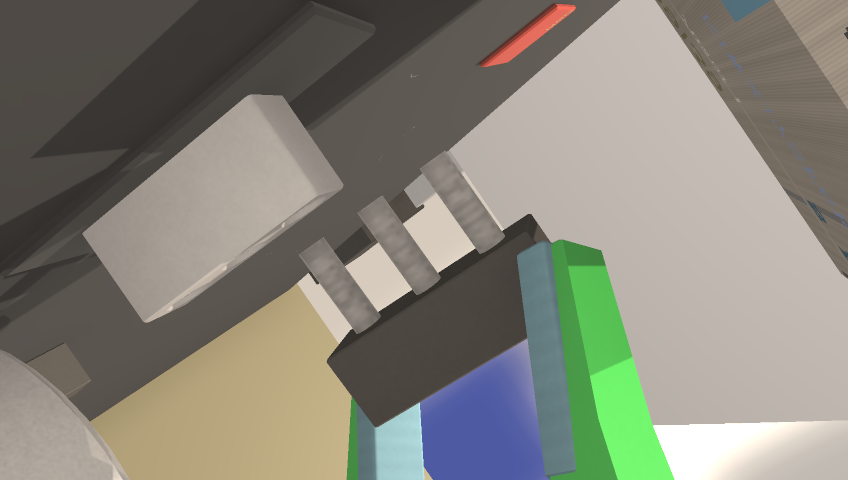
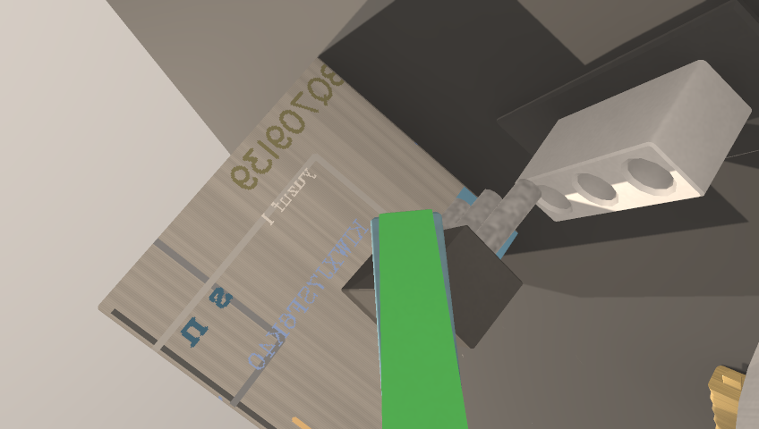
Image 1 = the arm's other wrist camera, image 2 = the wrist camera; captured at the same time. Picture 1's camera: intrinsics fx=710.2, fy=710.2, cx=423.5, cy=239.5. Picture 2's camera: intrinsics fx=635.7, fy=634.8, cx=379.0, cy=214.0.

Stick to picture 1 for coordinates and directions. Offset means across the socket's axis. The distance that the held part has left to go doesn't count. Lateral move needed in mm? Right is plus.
-19.9 mm
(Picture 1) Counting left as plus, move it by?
19.9 mm
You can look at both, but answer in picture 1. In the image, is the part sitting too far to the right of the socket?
Yes
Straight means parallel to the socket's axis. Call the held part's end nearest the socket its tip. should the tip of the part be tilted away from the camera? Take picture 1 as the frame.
yes
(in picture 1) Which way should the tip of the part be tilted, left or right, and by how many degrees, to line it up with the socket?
Right, 2 degrees
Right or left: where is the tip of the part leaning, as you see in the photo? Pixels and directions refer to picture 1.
left
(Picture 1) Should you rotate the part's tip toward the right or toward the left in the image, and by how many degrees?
Toward the right, 2°
